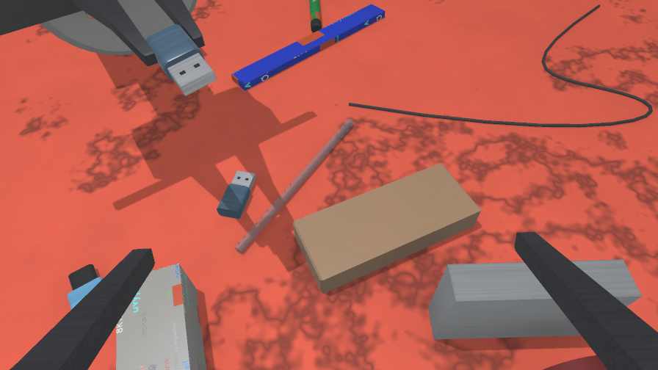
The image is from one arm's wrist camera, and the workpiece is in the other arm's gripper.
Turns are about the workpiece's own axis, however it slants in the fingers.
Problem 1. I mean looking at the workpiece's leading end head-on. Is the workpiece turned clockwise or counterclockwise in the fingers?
Counterclockwise
